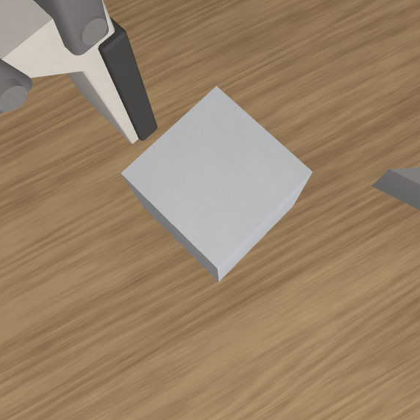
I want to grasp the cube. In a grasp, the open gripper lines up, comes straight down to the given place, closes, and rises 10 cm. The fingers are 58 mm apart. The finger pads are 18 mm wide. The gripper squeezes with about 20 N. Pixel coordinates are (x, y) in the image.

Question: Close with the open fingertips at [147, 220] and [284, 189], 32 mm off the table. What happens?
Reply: A finger hits the cube on the way in.
